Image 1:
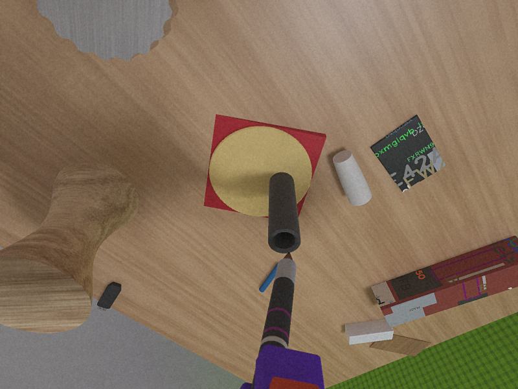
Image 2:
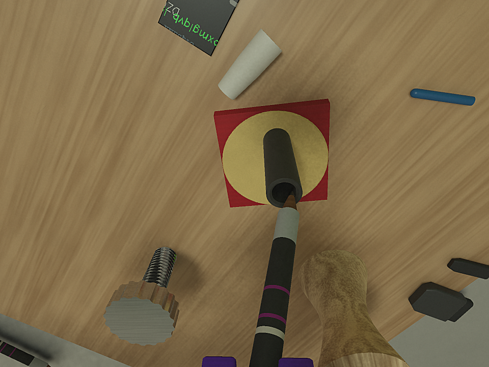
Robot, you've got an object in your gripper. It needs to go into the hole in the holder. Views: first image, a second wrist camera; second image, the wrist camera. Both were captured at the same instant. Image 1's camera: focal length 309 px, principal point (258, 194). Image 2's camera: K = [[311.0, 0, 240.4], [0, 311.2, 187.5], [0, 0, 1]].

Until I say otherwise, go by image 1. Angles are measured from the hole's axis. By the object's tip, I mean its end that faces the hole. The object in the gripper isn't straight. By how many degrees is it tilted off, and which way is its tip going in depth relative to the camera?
15°, tip away from the camera

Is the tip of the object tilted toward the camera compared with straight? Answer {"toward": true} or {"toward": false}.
{"toward": false}

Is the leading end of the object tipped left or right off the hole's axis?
Right

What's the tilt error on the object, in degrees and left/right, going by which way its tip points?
6° right

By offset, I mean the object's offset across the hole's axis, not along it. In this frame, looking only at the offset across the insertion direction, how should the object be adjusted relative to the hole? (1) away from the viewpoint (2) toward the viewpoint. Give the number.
2

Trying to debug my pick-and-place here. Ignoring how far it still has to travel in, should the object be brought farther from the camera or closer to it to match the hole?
Closer
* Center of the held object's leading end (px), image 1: (289, 252)
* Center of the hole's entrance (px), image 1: (284, 241)
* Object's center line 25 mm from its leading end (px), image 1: (285, 278)
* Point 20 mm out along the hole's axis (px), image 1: (285, 268)
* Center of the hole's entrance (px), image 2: (284, 194)
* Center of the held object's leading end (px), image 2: (292, 191)
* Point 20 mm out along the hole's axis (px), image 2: (287, 219)
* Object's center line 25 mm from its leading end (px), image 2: (285, 232)
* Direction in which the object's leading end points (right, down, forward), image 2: [0.22, -0.69, 0.68]
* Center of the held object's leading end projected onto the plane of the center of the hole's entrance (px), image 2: (291, 187)
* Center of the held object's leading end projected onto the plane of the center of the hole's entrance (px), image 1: (288, 247)

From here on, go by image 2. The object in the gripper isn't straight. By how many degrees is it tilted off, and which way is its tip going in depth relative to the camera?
10°, tip toward the camera

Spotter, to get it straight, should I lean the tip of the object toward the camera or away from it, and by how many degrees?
Away from the camera, 10°
